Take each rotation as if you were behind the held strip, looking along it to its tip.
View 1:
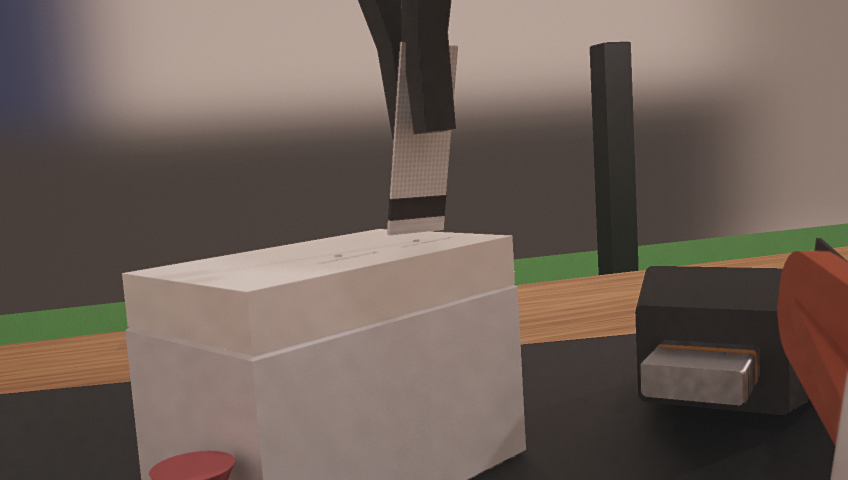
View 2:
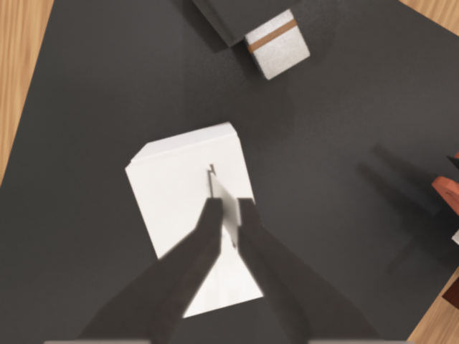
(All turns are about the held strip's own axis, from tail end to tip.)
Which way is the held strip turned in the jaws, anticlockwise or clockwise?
anticlockwise
